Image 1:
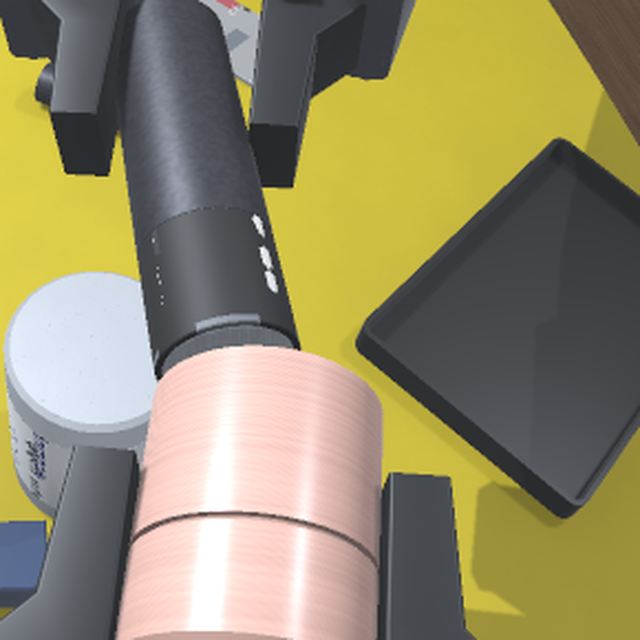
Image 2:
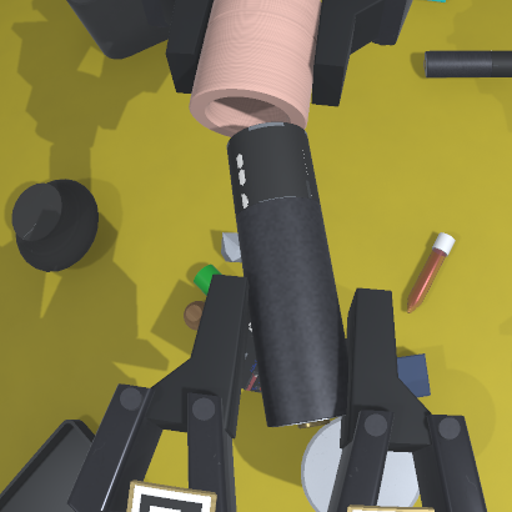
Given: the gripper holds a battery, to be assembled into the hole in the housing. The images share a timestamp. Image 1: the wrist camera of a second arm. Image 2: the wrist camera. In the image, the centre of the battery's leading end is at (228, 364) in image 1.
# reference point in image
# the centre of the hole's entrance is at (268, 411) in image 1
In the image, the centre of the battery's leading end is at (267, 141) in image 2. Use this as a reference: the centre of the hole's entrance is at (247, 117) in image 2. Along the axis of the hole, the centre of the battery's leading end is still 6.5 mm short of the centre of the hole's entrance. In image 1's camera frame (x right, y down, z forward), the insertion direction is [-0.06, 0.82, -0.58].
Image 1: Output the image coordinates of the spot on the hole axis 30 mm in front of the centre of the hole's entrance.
(284, 246)

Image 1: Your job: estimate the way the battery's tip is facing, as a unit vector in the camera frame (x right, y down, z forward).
[0.22, 0.84, -0.50]

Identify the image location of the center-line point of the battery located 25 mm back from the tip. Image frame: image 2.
(281, 232)

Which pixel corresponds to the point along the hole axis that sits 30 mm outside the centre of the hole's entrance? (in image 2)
(229, 226)

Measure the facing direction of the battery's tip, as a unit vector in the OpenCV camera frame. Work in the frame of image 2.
[-0.17, -0.93, 0.31]

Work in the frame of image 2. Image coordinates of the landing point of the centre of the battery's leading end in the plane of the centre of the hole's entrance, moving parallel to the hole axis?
(270, 118)

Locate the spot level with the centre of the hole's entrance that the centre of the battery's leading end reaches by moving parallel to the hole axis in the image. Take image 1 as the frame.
(223, 403)

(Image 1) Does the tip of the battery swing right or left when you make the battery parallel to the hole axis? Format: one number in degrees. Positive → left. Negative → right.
16

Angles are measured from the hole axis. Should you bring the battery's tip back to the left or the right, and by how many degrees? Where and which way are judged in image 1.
The left, 16°

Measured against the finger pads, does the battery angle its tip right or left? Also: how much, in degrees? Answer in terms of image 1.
15° right

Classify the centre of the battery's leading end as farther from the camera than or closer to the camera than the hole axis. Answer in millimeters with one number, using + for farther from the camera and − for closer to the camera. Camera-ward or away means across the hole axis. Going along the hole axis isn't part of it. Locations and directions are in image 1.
-1

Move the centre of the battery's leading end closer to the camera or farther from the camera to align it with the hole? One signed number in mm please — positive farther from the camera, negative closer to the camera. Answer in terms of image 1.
1

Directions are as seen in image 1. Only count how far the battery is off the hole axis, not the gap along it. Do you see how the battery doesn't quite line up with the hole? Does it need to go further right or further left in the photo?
It needs to go further right.

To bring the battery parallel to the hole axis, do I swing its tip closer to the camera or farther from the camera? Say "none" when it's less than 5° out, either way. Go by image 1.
none

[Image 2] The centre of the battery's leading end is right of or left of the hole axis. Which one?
right

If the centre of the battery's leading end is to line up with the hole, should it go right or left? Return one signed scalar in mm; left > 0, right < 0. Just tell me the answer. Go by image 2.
6
